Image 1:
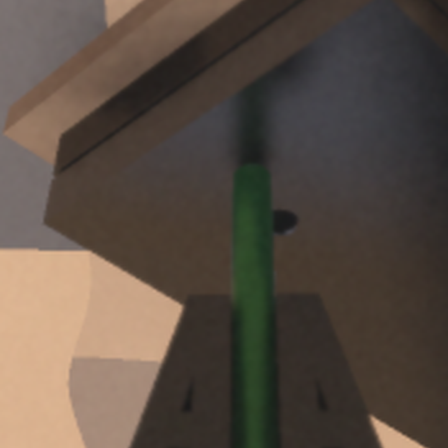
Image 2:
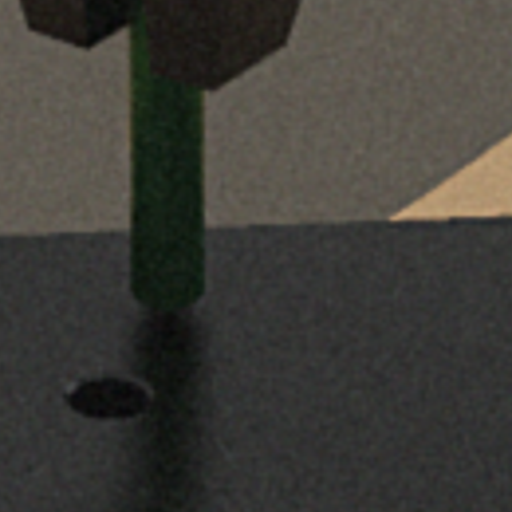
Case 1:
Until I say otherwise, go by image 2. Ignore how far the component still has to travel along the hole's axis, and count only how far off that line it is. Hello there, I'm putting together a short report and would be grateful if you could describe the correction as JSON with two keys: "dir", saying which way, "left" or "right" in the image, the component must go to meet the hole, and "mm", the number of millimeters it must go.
{"dir": "left", "mm": 3.5}
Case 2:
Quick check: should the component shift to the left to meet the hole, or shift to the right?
It should shift to the left.
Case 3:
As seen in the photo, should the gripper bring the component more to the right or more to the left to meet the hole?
It should bring it more to the left.
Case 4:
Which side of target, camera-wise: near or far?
Far.
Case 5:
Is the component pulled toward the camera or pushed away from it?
pushed
